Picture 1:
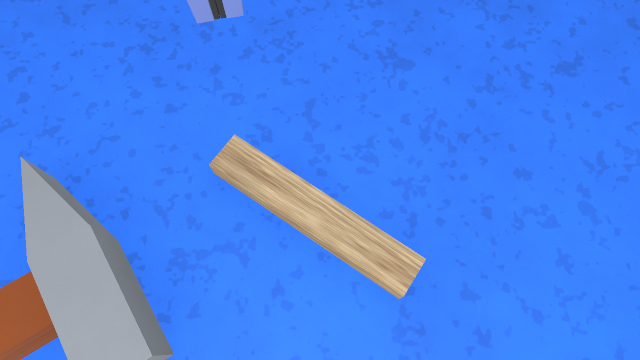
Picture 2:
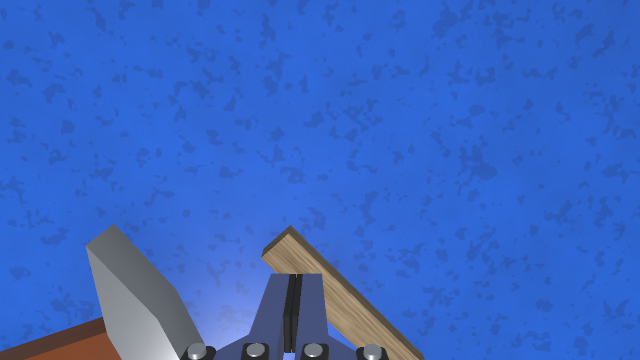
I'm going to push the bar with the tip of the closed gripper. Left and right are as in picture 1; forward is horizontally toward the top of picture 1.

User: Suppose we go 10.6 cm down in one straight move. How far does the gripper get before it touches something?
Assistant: About 9.6 cm
